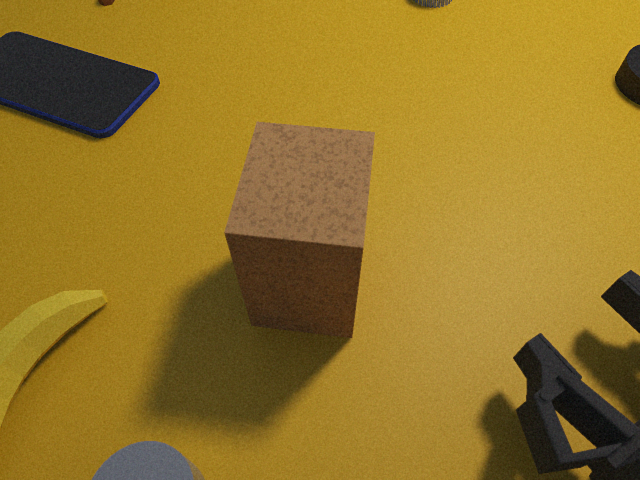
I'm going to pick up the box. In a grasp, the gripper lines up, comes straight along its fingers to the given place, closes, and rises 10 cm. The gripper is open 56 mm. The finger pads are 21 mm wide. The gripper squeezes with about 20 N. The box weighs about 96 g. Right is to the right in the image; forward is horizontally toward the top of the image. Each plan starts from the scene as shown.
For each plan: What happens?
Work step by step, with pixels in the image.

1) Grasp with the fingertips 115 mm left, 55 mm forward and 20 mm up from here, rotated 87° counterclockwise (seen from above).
Open fingertips: [320, 171] and [373, 243]
Their height above the table: 55 mm
Way in: clear.
The fingers overlap it by 18 mm from their tips.
They meet a corner or a slope.
That's too steep for friction to hold.
Answer: It slips out as the fingers close.

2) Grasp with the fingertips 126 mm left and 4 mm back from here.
Open fingertips: [278, 349] and [371, 295]
Their height above the table: 35 mm
Way in: clear.
The fingers overlap it by 3 mm from their tips.
They only catch its edge, so the first finger pushes it aside.
Answer: A finger catches its edge, and pushes it aside.
